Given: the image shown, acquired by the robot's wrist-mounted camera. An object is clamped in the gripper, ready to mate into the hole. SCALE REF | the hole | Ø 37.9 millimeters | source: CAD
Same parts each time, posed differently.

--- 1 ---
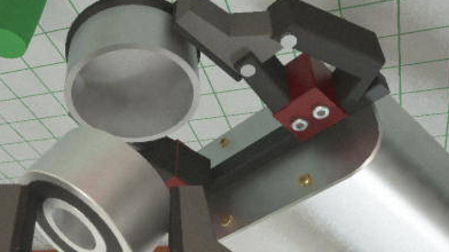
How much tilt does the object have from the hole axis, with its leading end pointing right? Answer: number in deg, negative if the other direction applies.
34.5

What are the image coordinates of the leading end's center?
(115, 183)

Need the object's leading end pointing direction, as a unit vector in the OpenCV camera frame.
[0.58, -0.60, 0.55]

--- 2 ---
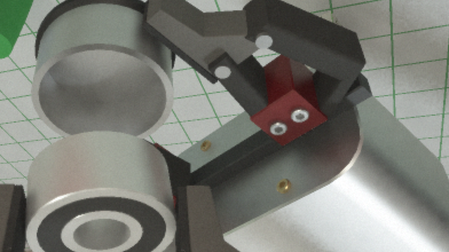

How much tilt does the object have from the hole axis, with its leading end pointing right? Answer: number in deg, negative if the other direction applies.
-5.6

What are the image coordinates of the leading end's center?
(98, 178)

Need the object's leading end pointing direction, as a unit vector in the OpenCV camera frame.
[-0.08, -0.74, 0.67]

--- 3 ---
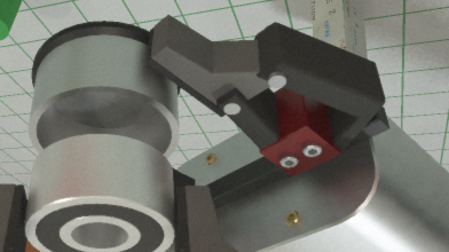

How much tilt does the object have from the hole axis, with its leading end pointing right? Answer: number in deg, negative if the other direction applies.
0.0

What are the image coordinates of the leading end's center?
(102, 176)

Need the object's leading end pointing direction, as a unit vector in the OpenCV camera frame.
[0.02, -0.80, 0.60]

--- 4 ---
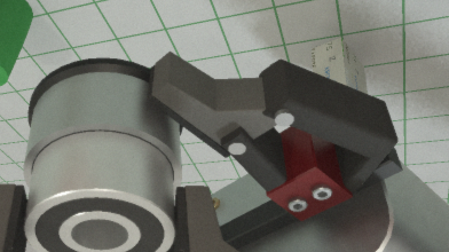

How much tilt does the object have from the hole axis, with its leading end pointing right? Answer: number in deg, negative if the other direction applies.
0.0

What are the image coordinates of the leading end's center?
(102, 178)

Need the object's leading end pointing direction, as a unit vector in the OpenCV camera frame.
[0.02, -0.74, 0.67]

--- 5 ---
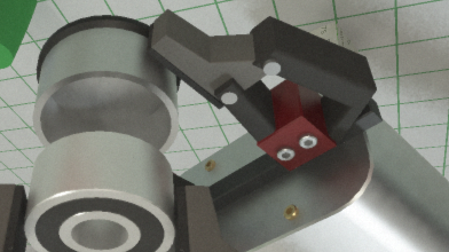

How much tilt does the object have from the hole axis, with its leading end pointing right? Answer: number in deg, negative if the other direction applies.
-0.1

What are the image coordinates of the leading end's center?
(102, 178)

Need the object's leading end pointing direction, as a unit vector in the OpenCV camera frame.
[0.02, -0.74, 0.67]
